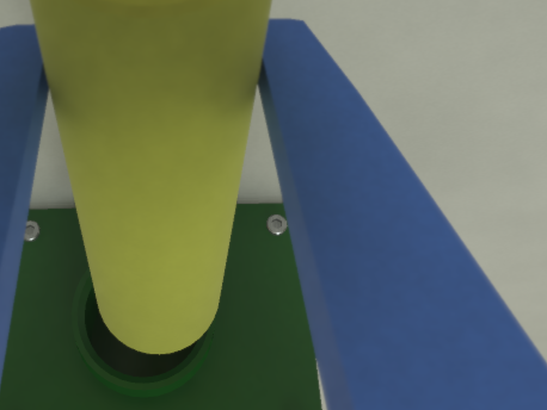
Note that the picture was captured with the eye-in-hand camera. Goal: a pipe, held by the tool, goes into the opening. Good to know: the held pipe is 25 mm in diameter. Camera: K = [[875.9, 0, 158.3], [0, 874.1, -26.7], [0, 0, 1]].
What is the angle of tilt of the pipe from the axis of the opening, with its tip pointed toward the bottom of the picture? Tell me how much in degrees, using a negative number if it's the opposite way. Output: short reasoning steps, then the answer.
Tip at [158, 288]
50 mm back along its center line: [155, 194]
If it were straight, that would be at [155, 194]
The difference has a component of 0.0 px toward the top of the picture
At about 6.13 px/mm, that's 0.0 / 6.13 = 0.0 mm
Its tail end leans asin(0.0 / 50) = 0° that way
Answer: 0

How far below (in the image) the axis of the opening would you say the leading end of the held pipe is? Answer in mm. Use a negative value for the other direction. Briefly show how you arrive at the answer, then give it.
Tip at [158, 288], opening at [143, 311]
Gap along the axis ≈ 11.6 mm
Pushed straight in, it lands at [158, 304]
Its miss has a component of 7.1 px toward the top of the picture
Scale that way ≈ 4.86 px/mm
Offset = 7.1 / 4.86 = 1.5 mm
Answer: -1.5
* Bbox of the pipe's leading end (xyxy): [96, 228, 219, 353]
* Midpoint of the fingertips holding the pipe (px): [152, 37]
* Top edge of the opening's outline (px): [144, 252]
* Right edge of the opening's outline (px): [202, 311]
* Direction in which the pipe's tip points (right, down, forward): [0.01, 0.59, 0.81]
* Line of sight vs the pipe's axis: 16 deg
